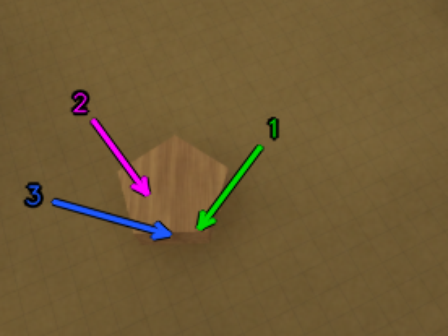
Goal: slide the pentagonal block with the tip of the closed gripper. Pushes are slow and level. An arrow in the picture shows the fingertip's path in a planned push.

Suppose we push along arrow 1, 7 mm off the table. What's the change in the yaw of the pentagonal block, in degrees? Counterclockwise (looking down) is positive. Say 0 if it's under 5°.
-51
